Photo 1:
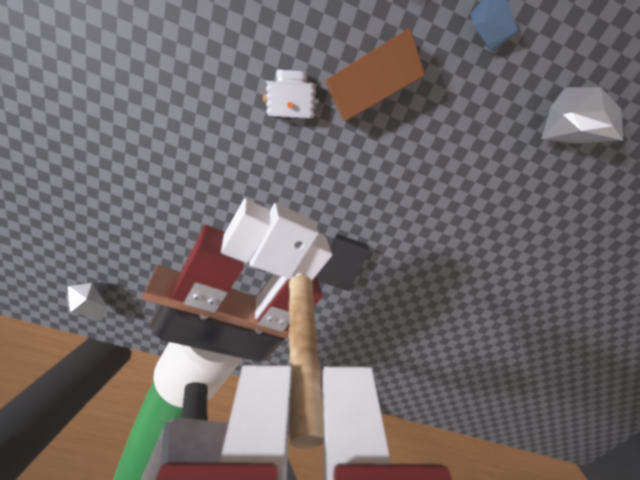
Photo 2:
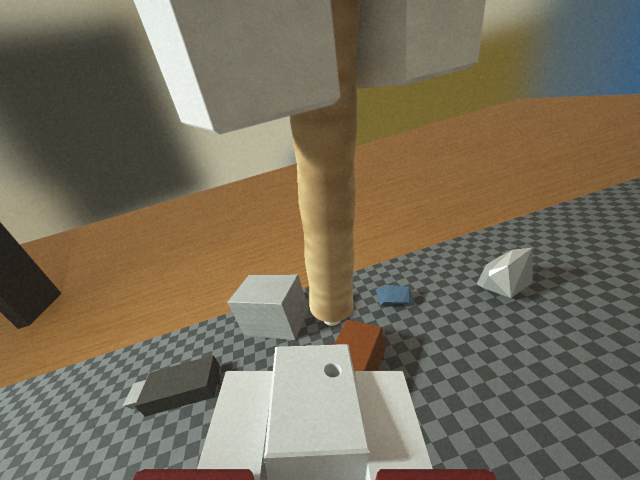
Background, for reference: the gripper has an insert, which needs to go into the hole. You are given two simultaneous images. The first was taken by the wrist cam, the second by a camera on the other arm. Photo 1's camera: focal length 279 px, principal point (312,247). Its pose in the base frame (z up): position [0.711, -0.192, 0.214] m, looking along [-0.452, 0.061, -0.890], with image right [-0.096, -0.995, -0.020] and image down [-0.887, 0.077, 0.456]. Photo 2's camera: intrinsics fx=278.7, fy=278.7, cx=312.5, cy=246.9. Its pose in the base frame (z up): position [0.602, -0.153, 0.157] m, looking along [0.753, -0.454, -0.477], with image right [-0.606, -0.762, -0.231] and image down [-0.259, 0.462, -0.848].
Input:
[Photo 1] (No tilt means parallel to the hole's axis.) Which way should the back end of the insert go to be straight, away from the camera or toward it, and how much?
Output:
Toward the camera, 3.2 degrees.
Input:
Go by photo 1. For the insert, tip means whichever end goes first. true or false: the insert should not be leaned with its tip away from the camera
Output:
false
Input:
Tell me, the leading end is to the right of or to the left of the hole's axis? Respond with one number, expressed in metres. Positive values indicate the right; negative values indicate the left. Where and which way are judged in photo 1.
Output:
-0.003
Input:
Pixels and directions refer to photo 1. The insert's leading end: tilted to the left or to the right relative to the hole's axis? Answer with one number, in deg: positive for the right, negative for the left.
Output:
8.2
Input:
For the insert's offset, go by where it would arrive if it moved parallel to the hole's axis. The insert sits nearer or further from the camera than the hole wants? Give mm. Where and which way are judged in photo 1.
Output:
Further, 2 mm.
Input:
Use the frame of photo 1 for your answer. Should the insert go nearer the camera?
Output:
Yes
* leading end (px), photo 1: (300,276)
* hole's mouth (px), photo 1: (299,245)
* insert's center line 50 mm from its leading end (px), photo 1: (305,391)
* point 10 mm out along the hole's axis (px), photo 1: (302,256)
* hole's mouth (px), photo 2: (332,370)
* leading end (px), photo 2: (332,318)
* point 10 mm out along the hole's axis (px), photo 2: (333,343)
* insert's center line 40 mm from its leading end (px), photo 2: (324,142)
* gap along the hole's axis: 0.022 m
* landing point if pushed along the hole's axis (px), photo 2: (329,380)
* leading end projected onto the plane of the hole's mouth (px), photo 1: (293,249)
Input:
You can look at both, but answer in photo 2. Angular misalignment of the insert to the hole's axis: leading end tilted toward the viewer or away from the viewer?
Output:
away
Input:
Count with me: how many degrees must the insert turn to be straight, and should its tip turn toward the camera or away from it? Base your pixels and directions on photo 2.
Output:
8.3 degrees, toward the camera.
